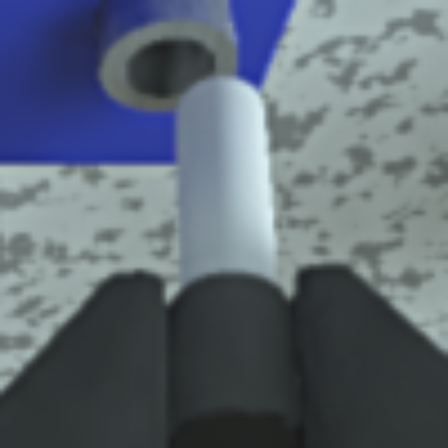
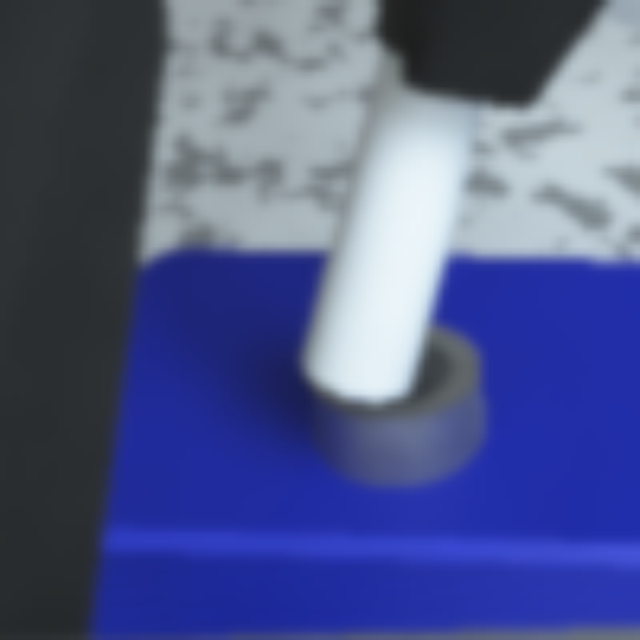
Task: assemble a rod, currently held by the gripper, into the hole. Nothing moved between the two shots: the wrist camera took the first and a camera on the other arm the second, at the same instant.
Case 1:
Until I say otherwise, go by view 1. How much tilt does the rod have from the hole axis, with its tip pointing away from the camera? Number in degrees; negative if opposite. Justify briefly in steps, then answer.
If it were straight, the rod would be seen about 54° from end-on
It's seen about 37° from end-on
Its back end leans 54 - 37 = 17° toward the camera, so its tip points away from the camera
Answer: 17
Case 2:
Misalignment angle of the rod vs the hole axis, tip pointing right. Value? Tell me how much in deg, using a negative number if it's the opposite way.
5
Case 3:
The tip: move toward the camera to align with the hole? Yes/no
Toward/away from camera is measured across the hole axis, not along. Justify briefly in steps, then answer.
View 1: tip at [220, 109], hole at [170, 68]
View 2: tip at [355, 377], hole at [396, 369]
Let g be the gap along the axis, d the offset away from view 1's camera, and s the offset to the right in view 1
s ≈ 5.5 mm
In view 1 it looks 6.3 mm out along the axis: 0.78 g + 0.62 d - 0.01 s = 6.3
In view 2 it looks -4.2 mm across the axis (right is positive): -0.98 d + 0.19 s = -4.2
Solving: g = 3.9 mm, d = 5.4 mm
Answer: Yes
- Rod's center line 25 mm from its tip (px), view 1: [226, 240]
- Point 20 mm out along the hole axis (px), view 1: [192, 199]
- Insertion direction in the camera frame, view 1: [-0.14, -0.89, 0.43]
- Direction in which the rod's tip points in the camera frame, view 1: [-0.01, -0.75, 0.66]
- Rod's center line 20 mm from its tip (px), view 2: [400, 202]
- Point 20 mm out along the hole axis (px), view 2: [389, 208]
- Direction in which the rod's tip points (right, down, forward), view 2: [-0.26, 0.91, 0.32]
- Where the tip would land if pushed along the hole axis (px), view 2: [356, 407]
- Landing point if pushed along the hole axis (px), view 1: [215, 86]
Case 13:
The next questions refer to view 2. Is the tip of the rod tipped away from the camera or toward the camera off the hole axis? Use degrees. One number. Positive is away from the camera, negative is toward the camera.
-8
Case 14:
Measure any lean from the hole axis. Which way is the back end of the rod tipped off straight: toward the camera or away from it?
The back end is tipped away from the camera.
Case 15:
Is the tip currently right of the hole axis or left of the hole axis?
Left
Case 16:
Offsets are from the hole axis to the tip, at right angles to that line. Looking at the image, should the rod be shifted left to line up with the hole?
No
